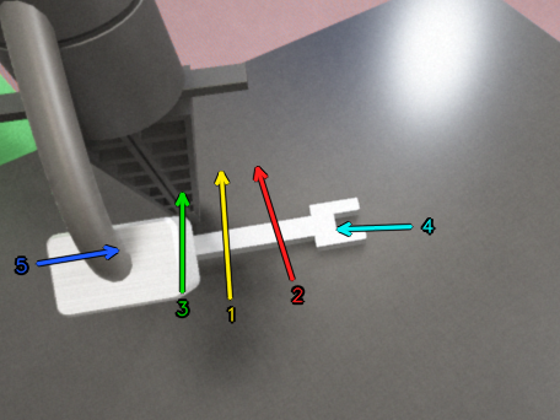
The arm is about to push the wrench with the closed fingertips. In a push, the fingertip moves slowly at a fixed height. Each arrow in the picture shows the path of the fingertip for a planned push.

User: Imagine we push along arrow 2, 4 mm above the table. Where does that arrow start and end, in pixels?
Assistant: From [292, 278] to [257, 168]

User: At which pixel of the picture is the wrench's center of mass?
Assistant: [248, 239]

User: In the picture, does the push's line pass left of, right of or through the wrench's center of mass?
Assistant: Right of it

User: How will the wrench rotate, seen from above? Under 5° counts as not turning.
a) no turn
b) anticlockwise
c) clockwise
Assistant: b
